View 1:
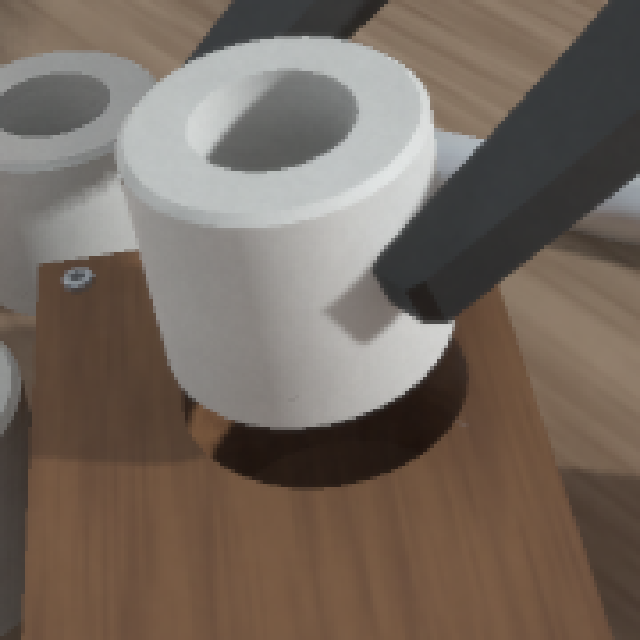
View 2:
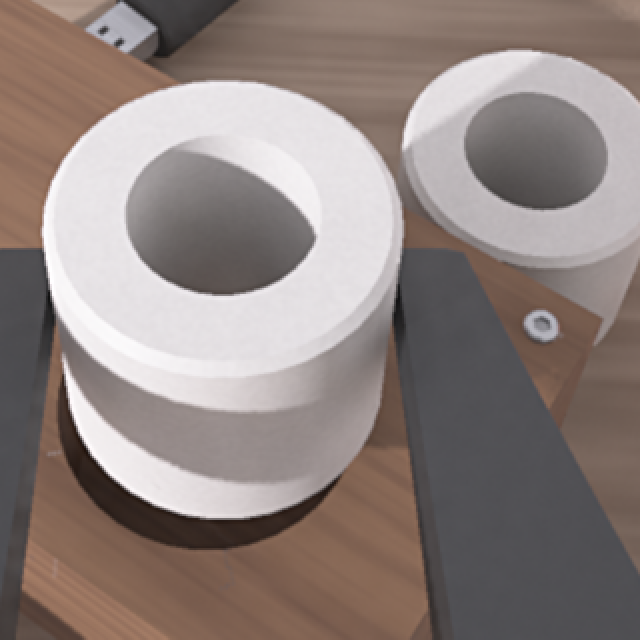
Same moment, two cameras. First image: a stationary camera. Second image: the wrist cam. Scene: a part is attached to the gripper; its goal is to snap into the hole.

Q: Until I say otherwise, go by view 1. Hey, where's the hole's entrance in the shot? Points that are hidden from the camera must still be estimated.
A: x=326, y=383

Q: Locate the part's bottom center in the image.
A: x=310, y=321

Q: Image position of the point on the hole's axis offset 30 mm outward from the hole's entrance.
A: x=300, y=182

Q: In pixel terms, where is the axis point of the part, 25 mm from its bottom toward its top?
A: x=279, y=154

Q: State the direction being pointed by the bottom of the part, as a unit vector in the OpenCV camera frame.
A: [0.08, 0.79, 0.60]

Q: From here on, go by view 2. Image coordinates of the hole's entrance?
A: x=208, y=402

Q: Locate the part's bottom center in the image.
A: x=225, y=370

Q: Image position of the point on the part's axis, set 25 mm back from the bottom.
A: x=223, y=241

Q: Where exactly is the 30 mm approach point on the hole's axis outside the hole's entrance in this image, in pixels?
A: x=204, y=269

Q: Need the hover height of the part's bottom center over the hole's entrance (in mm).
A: 9 mm

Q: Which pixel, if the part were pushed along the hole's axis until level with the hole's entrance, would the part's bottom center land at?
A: x=225, y=404

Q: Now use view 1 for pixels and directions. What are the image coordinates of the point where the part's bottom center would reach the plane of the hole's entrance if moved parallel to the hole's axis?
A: x=317, y=375

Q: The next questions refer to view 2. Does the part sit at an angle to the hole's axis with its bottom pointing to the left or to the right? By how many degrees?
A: 0°

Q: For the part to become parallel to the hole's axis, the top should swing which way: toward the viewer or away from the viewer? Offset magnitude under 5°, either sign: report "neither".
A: neither

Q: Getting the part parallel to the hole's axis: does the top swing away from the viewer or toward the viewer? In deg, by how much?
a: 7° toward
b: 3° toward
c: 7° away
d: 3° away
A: b

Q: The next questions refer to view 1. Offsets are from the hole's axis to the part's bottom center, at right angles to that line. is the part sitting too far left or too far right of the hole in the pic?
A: too far left
